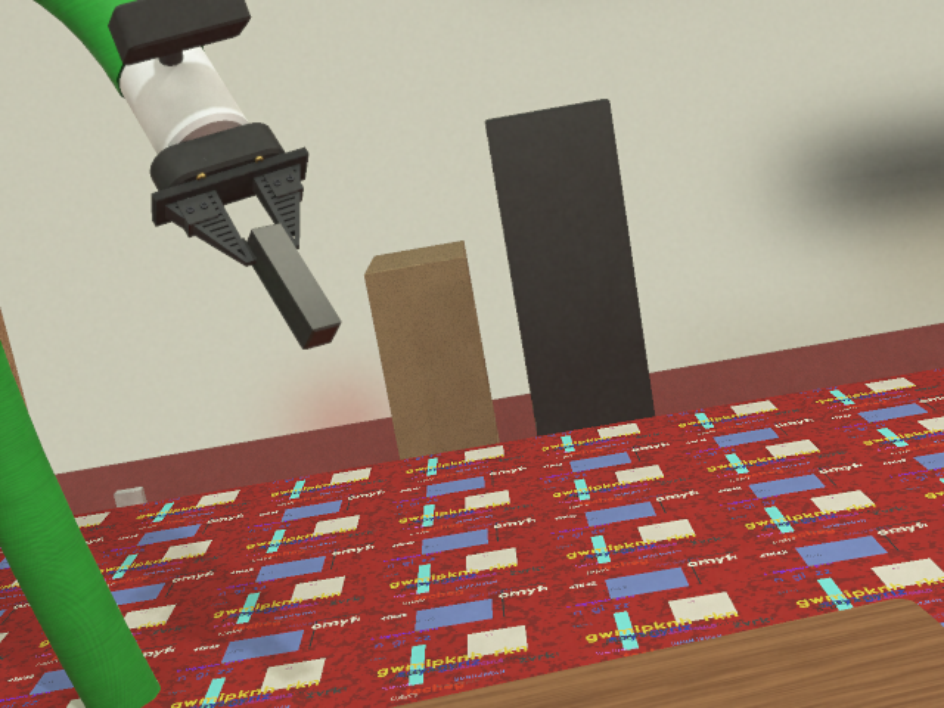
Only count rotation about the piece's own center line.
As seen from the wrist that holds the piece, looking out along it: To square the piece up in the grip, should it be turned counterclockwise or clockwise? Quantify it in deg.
12.8° clockwise
